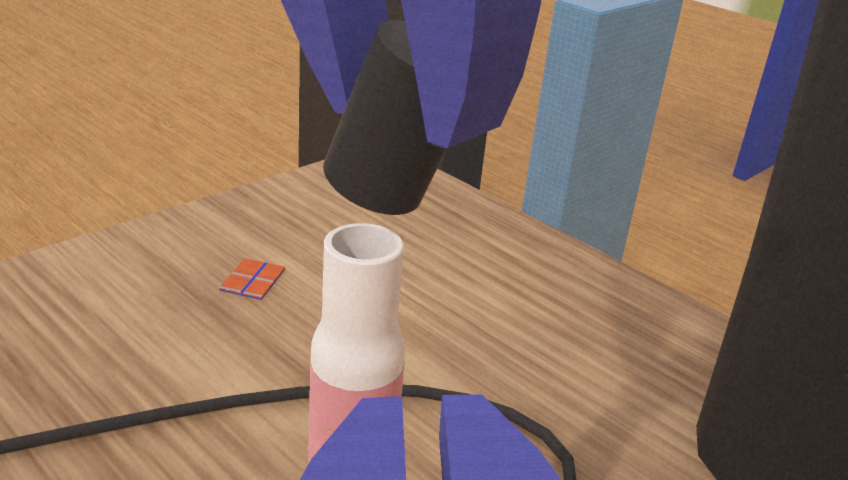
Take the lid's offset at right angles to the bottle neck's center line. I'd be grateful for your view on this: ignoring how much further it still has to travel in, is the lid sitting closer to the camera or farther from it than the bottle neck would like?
farther

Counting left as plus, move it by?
0.9 mm

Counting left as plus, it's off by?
-0.9 mm

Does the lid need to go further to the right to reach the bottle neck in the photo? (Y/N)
N

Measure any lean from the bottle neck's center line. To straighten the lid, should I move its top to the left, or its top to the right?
Top to the left

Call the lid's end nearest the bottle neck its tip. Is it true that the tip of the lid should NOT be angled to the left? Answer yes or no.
yes

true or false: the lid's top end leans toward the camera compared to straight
true

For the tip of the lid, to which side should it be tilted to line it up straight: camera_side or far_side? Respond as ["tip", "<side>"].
["tip", "camera_side"]

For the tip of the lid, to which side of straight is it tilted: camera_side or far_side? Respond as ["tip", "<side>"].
["tip", "far_side"]
